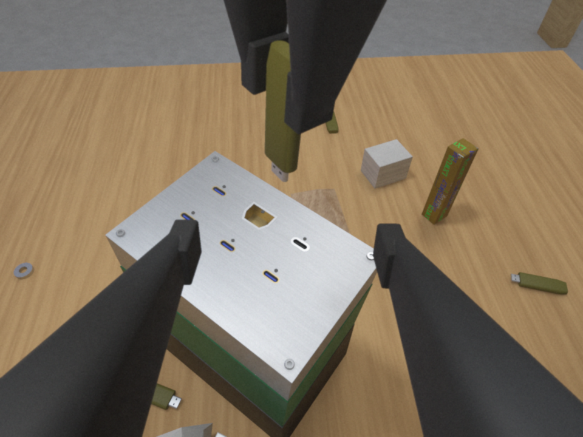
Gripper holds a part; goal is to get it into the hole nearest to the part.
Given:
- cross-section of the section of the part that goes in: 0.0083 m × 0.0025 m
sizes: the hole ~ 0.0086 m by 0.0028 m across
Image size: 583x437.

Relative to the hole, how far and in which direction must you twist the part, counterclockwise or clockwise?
Twist it 16° counterclockwise.
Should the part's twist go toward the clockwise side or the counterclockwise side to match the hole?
counterclockwise
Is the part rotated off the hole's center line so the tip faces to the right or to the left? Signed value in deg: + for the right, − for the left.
0
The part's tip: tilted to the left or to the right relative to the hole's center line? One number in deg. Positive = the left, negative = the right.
0
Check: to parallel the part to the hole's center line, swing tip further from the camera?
Yes
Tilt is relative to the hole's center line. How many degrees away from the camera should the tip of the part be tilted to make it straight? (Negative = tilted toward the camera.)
2°
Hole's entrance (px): (270, 276)
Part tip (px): (279, 175)
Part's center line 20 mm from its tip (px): (282, 130)
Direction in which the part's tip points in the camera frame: [-0.07, 0.63, 0.77]
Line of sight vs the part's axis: 45°
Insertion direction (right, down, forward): [-0.07, 0.60, 0.80]
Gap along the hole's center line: 74.2 mm
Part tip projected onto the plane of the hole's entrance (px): (273, 277)
